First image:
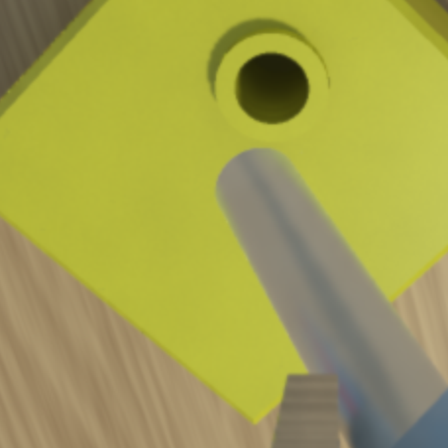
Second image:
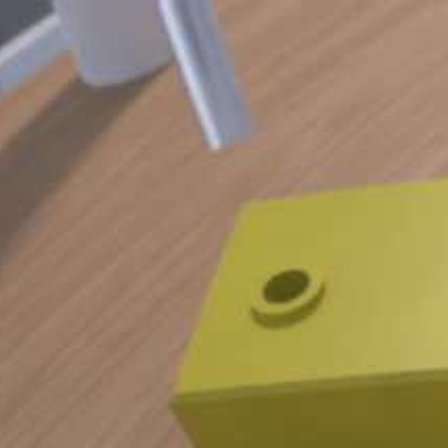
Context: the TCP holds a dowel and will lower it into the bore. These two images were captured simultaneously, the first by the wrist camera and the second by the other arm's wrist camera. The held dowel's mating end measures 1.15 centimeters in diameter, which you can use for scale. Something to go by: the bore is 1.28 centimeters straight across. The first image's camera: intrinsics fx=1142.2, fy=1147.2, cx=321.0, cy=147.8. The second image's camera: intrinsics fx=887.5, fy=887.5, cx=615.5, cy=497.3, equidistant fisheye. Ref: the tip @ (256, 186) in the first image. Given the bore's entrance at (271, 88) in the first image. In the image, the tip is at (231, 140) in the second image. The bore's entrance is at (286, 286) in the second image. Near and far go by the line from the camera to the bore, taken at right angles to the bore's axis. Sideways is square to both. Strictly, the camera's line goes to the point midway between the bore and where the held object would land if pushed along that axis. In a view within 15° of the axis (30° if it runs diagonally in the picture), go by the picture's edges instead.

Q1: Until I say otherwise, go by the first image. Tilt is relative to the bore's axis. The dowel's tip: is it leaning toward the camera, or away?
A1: toward

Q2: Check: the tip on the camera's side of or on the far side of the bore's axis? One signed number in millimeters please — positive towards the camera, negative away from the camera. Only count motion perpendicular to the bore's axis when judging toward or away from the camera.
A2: 0.1

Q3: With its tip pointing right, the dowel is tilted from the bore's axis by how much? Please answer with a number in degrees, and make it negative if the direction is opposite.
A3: -20

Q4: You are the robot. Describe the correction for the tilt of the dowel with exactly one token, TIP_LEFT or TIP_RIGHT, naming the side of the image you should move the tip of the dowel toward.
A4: TIP_RIGHT

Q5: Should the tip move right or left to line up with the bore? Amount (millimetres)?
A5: 0.1 mm left

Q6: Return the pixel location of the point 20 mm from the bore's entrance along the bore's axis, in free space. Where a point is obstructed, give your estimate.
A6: (265, 127)

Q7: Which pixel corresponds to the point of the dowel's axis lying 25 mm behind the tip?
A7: (316, 283)

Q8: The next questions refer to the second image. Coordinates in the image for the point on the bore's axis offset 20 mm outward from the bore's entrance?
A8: (262, 223)

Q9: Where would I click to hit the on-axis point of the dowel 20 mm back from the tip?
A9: (201, 56)

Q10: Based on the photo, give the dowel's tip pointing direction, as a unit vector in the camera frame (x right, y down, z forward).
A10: [0.21, 0.78, 0.59]

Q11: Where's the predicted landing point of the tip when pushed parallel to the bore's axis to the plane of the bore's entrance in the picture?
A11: (285, 286)

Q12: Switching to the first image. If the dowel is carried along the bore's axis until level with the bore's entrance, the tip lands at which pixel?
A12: (272, 88)
